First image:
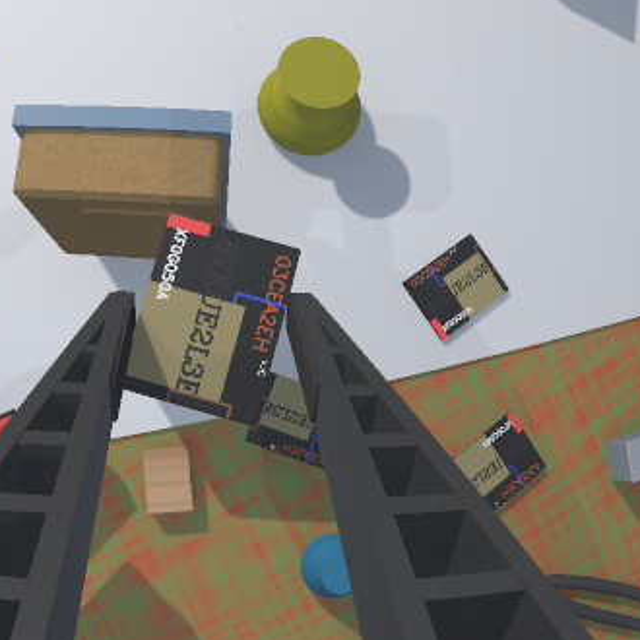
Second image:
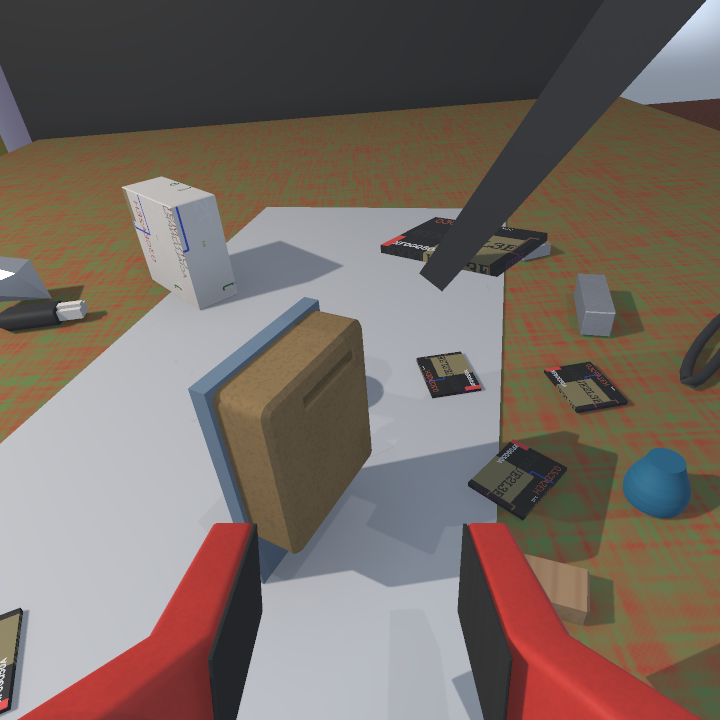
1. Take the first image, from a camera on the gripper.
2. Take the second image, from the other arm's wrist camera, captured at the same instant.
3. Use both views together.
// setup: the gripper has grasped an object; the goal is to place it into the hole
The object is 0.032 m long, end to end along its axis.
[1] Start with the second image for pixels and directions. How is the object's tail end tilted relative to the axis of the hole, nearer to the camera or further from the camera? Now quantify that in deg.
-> 11 deg nearer
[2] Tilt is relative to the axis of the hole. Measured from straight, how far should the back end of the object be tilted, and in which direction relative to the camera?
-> 11°, away from the camera
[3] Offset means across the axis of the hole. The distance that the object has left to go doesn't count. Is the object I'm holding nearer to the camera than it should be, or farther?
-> It's farther than it should be.
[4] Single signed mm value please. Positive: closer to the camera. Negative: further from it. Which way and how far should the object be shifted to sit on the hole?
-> 0.8
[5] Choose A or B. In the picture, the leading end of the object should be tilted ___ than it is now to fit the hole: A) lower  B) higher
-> A
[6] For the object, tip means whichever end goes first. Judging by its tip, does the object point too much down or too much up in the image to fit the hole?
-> up
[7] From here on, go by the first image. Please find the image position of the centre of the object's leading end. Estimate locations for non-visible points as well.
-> (235, 232)
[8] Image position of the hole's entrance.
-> (133, 211)
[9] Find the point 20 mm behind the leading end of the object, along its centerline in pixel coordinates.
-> (205, 339)
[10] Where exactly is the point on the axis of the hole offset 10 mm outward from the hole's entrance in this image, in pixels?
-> (129, 252)
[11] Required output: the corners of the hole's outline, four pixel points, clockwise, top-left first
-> (78, 206), (188, 212), (188, 216), (81, 211)
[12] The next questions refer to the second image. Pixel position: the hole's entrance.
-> (331, 377)
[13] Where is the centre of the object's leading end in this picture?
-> (409, 233)
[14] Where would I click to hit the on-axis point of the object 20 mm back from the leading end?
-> (477, 245)
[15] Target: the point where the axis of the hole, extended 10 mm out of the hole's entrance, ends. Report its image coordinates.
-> (362, 386)
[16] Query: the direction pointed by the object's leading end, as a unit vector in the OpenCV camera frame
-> [-0.75, -0.29, 0.60]
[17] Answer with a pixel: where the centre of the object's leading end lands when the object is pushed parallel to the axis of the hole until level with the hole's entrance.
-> (363, 227)
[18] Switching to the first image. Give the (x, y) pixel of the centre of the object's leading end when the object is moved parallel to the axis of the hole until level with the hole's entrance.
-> (239, 160)
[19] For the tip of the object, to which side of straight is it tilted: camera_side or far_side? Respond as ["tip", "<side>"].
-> ["tip", "far_side"]
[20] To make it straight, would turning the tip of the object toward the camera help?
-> Yes
